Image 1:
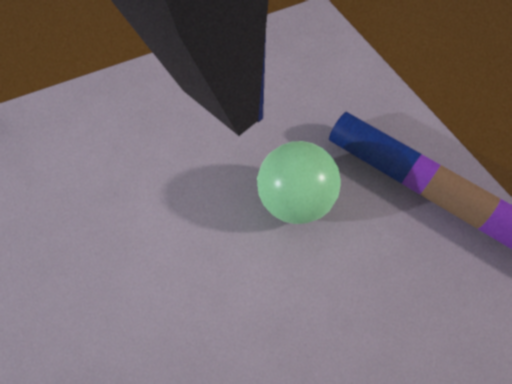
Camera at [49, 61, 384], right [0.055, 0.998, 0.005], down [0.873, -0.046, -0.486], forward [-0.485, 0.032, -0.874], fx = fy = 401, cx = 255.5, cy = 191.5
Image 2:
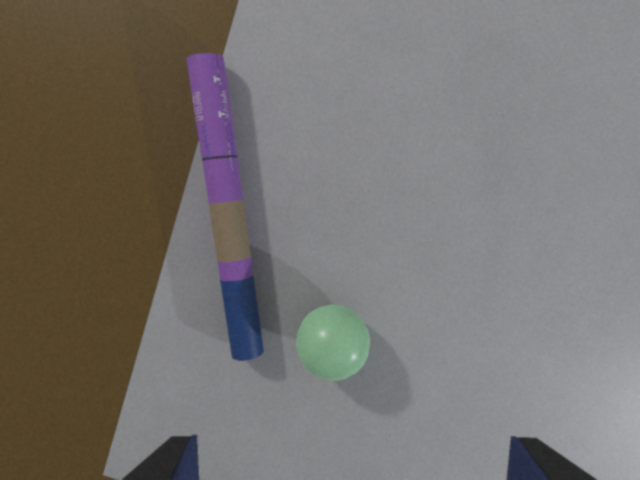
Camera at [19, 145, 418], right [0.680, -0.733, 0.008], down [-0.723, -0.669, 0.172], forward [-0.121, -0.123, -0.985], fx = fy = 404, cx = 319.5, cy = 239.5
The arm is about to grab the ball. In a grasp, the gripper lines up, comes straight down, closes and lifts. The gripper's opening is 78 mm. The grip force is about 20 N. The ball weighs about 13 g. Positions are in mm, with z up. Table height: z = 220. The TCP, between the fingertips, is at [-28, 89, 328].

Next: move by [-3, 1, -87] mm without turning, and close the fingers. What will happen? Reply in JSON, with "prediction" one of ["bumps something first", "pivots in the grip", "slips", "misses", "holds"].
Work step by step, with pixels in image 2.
Open fingertips: [247, 329] and [414, 330]
Their height above the table: 20 mm
Way in: clear.
The fingers overlap it by 14 mm from their tips.
Width at the pads: 33 mm
Once gripped, the pads press on it about 10° from head-on.
Weight: about 13 g
Center of mass: [333, 341], 7 mm horizontally from the middle of where it's gripped
The pads can hold that.
Answer: {"prediction": "holds"}

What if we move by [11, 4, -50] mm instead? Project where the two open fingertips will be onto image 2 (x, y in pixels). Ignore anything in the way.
[248, 339] and [459, 341]

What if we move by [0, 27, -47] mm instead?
[178, 321] and [396, 323]

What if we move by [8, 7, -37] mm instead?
[231, 354] and [460, 355]

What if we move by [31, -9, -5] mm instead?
[308, 389] and [609, 390]

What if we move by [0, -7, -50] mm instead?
[251, 377] and [458, 378]
